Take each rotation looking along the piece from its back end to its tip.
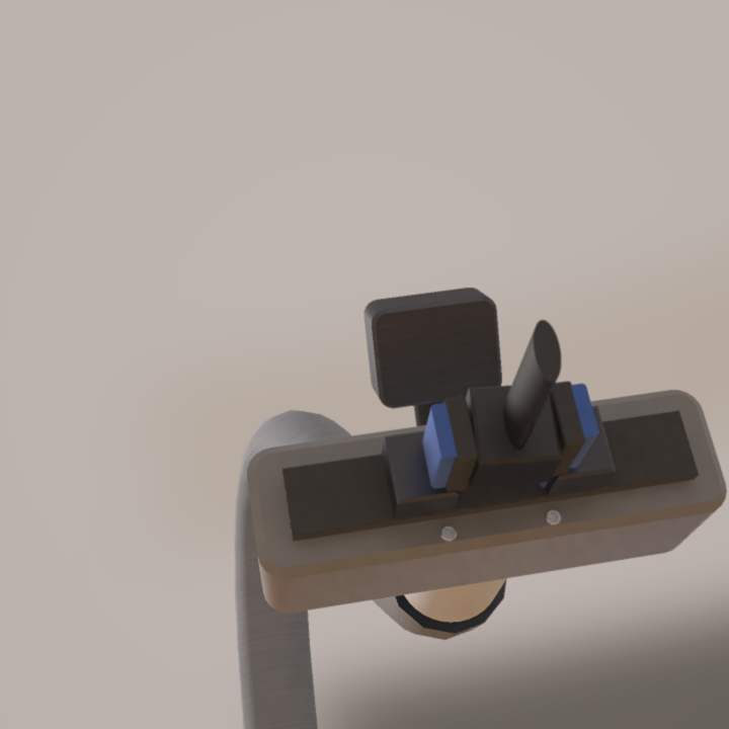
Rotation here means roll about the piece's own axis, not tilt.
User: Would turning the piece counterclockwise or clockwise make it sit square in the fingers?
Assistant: Clockwise

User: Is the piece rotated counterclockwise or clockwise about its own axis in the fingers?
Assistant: Counterclockwise

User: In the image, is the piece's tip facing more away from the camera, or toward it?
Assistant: Toward
